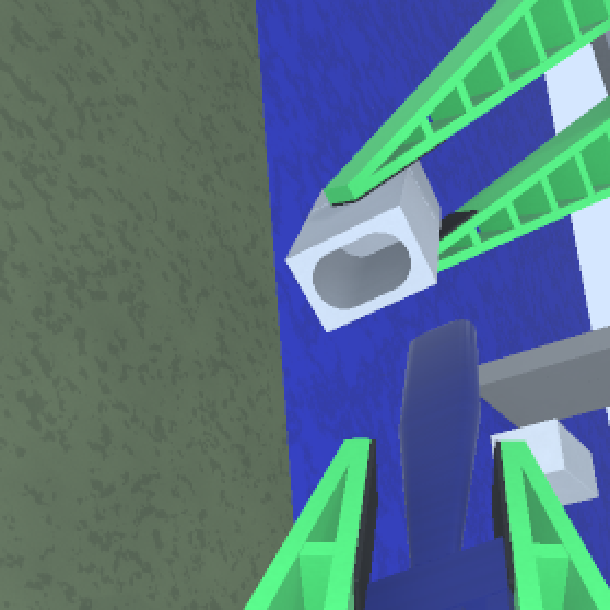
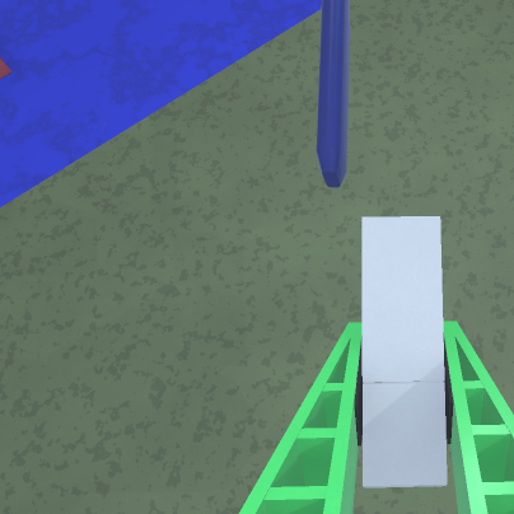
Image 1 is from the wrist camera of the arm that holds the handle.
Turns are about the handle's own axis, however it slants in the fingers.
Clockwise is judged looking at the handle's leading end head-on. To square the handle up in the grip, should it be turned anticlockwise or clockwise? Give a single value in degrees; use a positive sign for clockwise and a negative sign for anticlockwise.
-24.4
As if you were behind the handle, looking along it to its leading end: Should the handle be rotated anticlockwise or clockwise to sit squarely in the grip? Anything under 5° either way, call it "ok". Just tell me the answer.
Clockwise
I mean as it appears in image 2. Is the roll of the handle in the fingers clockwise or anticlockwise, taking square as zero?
Clockwise
